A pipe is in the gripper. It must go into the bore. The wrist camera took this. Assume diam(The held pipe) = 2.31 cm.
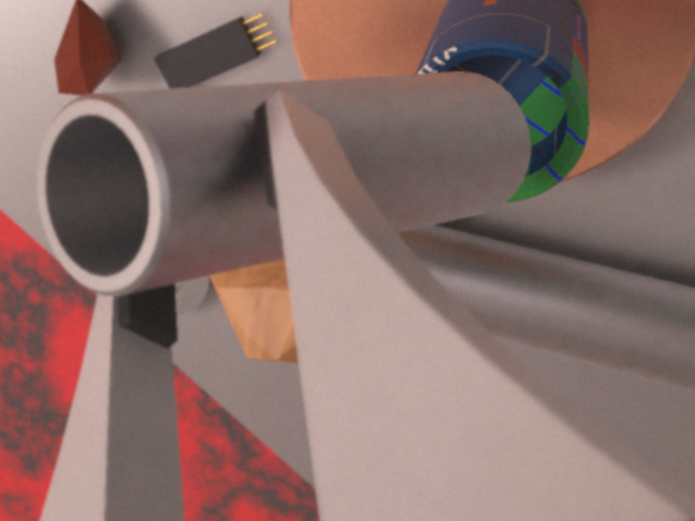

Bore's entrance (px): (492, 124)
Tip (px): (461, 143)
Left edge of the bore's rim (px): (422, 109)
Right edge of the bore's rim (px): (565, 139)
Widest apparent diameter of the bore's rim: 146 px
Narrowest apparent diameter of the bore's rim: 127 px
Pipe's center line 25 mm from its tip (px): (368, 156)
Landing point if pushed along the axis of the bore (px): (470, 110)
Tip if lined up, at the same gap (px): (484, 158)

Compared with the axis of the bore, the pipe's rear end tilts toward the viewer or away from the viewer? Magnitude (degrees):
10° toward

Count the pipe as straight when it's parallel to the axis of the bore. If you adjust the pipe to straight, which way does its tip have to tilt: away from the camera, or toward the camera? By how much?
Toward the camera, 10 degrees

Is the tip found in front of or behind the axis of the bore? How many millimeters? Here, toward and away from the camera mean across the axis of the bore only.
1.6 mm in front

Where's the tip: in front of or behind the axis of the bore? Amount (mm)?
1.6 mm in front

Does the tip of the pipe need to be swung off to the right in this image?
No.
